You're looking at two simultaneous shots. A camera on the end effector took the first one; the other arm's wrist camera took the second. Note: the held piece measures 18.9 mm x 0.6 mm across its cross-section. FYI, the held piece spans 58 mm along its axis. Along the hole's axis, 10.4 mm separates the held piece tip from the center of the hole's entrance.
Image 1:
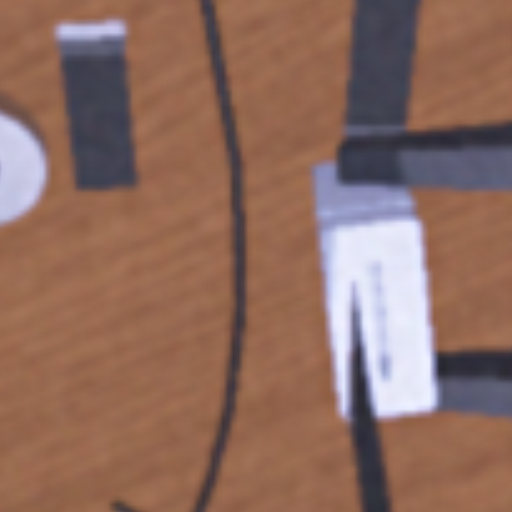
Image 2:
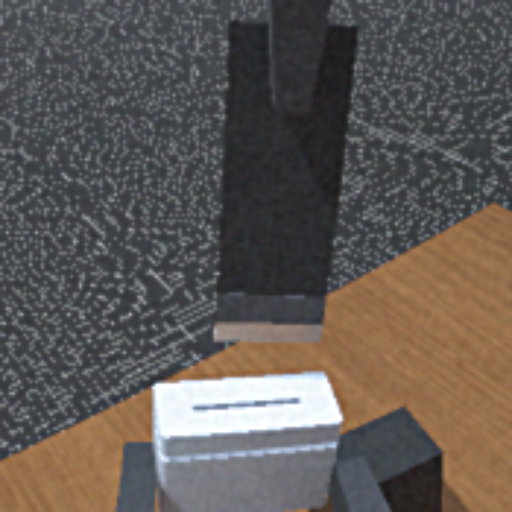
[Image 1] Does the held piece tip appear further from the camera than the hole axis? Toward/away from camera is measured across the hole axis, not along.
No

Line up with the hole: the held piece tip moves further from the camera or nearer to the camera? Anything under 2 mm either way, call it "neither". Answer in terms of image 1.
Further

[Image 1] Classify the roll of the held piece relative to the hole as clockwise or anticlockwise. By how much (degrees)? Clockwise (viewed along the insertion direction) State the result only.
8° clockwise

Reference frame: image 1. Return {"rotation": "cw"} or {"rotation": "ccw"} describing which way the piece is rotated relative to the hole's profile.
{"rotation": "cw"}

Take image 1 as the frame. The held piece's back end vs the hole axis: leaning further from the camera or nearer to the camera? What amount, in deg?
0°
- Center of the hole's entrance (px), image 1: [379, 323]
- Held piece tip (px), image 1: [350, 341]
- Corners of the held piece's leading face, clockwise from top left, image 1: [350, 282], [355, 282], [349, 397], [345, 397]
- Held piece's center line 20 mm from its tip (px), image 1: [362, 421]
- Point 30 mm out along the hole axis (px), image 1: [401, 439]
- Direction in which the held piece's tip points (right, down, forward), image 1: [0.00, -0.38, 0.92]
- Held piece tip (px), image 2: [267, 340]
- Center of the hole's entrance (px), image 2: [247, 403]
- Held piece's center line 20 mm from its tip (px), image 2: [276, 245]
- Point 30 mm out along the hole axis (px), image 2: [259, 264]
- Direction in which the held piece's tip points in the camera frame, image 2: [-0.01, 0.86, 0.50]
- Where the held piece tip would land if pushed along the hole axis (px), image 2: [262, 384]
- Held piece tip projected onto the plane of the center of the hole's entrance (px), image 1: [344, 304]

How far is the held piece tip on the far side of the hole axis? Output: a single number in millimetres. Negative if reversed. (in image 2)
5.5

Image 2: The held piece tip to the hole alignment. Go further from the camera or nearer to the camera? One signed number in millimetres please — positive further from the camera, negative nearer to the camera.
-5.5
